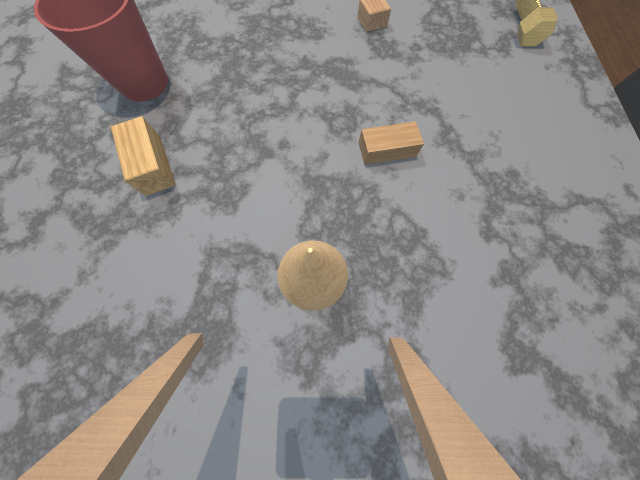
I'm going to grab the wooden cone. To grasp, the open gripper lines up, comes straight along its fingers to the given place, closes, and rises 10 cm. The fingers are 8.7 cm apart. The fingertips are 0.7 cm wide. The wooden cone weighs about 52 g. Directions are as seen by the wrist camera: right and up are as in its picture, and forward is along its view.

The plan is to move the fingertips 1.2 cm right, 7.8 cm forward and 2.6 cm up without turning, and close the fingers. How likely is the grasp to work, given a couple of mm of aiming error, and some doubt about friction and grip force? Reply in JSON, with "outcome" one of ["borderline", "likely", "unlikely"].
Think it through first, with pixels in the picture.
Open fingertips: (265, 265) and (377, 267)
Their height above the table: 3.0 cm
Way in: clear.
The fingers overlap it by 2.6 cm from their tips.
Width at the pads: 4.1 cm
Once gripped, the pads press on it about 20° from head-on.
Weight: about 52 g
Center of mass: (312, 269)
The pads can hold that.
Answer: {"outcome": "likely"}

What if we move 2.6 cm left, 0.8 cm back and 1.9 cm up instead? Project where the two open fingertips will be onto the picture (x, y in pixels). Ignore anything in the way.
(134, 302) and (333, 306)

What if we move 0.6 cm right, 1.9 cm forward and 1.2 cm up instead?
(230, 302) and (390, 305)
